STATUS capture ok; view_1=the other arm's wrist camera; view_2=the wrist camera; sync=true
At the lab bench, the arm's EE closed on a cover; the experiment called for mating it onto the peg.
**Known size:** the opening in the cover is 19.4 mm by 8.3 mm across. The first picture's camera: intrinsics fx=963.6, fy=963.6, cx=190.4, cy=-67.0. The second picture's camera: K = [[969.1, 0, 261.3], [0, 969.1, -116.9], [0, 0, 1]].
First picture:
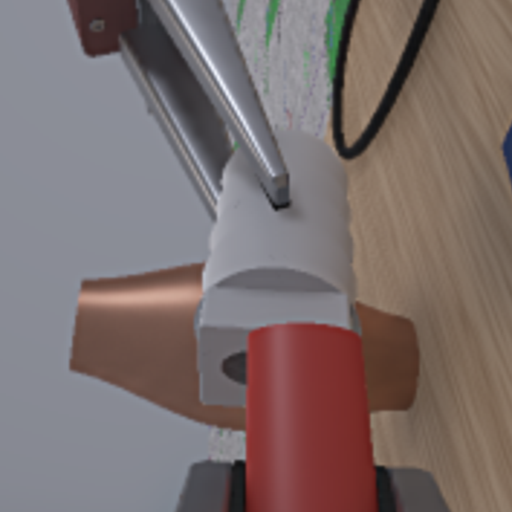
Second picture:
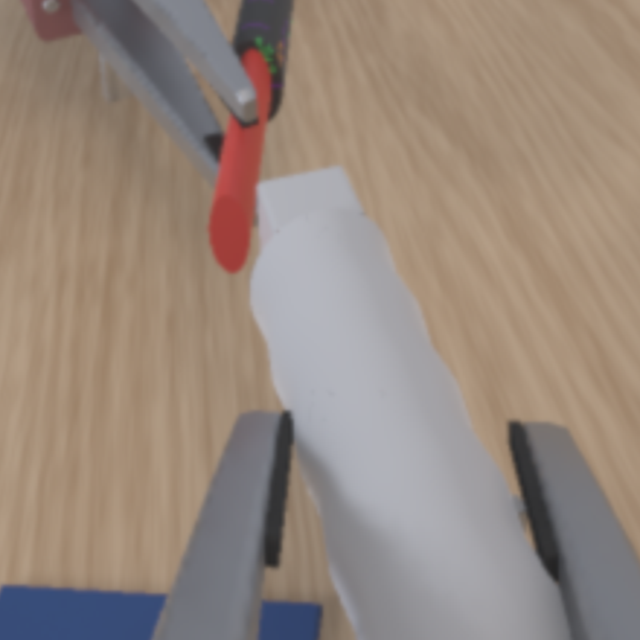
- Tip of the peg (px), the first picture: (304, 338)
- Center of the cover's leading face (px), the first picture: (274, 370)
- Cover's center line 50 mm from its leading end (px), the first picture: (282, 230)
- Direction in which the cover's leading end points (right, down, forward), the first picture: [-0.12, 0.20, -0.97]
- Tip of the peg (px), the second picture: (229, 235)
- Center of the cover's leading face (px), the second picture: (302, 231)
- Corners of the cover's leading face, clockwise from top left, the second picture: (255, 181), (342, 164), (344, 276), (262, 295)
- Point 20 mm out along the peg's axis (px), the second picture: (215, 315)
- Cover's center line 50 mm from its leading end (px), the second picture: (400, 481)
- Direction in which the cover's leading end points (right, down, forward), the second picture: [-0.24, -0.38, 0.89]
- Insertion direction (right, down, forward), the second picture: [0.09, -0.37, 0.93]
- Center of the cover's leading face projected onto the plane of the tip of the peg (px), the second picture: (303, 215)
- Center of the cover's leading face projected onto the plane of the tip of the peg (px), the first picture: (274, 391)
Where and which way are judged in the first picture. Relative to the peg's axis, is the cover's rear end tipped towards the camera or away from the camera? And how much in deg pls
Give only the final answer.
Away, 19°
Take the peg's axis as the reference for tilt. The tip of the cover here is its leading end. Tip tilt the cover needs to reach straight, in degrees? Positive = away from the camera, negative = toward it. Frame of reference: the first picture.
+19°
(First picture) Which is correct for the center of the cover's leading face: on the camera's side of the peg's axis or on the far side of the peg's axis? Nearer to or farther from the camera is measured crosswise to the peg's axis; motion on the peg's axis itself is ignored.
Far side
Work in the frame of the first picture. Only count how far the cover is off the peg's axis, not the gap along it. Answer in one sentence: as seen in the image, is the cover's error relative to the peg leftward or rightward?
Its error is leftward.
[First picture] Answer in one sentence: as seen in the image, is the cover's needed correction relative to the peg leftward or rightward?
Its needed correction is rightward.
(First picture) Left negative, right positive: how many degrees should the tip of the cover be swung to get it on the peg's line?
2°
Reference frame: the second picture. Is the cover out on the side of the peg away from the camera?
No
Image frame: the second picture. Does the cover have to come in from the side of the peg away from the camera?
No
